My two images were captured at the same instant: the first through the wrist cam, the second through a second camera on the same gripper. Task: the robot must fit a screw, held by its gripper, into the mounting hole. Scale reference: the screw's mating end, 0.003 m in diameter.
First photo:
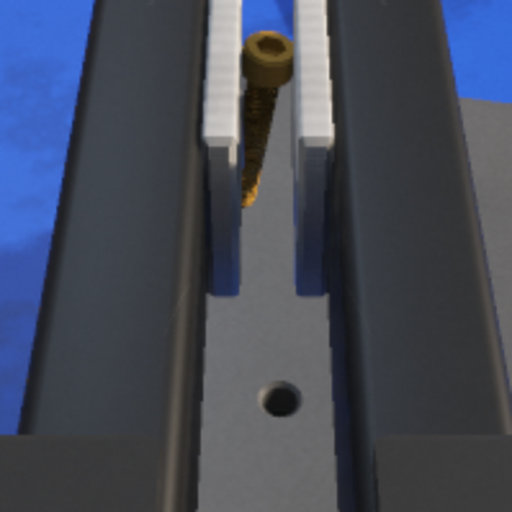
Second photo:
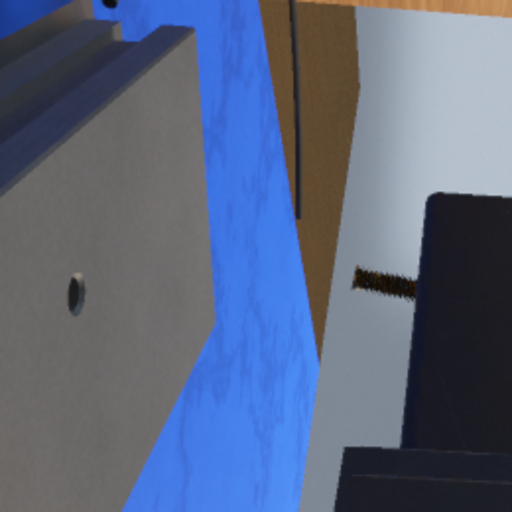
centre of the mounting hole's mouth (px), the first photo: (280, 399)
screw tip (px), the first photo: (239, 197)
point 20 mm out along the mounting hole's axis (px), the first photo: (281, 277)
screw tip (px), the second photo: (353, 277)
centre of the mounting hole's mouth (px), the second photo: (76, 294)
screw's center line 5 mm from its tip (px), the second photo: (398, 286)
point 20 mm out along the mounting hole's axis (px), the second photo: (260, 306)
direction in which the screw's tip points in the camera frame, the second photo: [-0.97, -0.20, -0.13]
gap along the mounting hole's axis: 30.2 mm
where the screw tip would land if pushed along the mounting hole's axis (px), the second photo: (72, 259)
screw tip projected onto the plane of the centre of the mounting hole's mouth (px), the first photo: (243, 390)
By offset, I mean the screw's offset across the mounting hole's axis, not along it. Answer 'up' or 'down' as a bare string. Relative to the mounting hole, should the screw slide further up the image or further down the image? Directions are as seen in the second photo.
down
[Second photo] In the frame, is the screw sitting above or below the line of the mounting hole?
Above
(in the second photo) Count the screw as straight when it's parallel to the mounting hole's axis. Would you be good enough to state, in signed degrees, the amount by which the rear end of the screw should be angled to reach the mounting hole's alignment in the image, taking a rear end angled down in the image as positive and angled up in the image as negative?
-8°
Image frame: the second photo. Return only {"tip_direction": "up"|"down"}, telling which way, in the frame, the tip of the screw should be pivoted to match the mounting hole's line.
{"tip_direction": "down"}
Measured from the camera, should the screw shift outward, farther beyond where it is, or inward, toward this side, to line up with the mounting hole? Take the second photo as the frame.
Outward
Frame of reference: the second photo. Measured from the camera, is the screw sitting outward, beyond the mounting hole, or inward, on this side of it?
Inward
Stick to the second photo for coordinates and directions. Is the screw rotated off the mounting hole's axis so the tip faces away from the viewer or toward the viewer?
toward
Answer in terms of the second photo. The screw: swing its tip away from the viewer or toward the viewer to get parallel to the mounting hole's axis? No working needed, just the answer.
away
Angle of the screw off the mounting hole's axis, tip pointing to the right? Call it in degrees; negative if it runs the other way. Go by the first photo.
-9
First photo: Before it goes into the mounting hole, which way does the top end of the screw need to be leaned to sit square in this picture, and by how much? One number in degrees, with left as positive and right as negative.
9°
